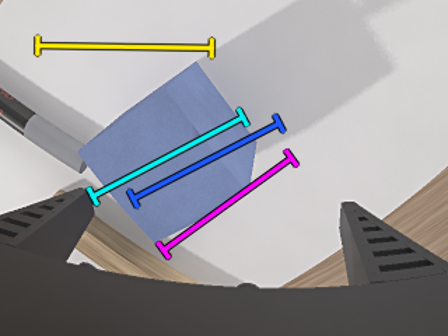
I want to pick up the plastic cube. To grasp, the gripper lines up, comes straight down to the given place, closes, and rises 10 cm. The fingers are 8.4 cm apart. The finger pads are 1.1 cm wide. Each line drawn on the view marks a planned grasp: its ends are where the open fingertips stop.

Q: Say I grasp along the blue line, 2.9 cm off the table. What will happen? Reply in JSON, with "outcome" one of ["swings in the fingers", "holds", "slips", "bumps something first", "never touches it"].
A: {"outcome": "holds"}
